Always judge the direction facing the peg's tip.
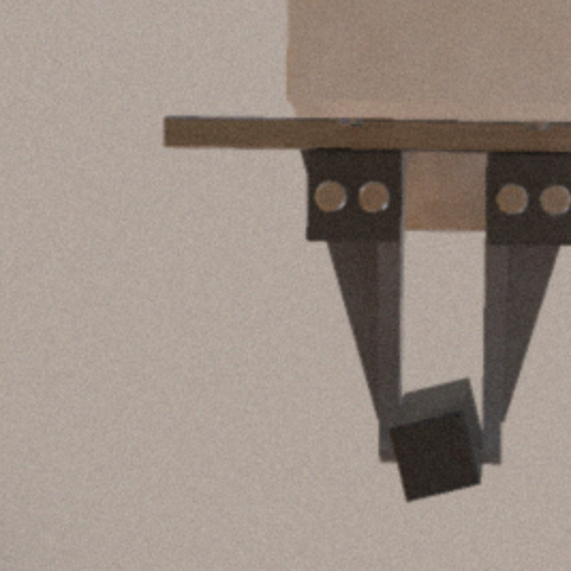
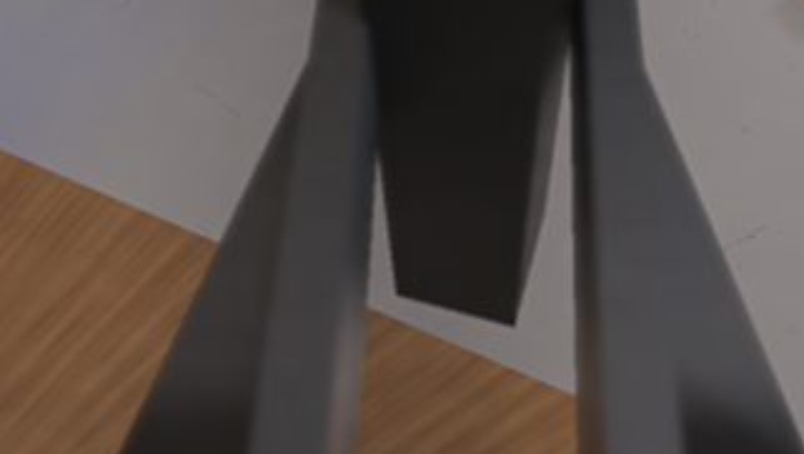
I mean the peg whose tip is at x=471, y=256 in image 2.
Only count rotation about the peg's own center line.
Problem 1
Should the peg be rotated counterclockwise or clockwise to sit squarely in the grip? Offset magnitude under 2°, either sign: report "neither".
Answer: Clockwise
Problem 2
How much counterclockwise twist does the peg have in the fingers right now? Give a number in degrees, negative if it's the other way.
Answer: 14
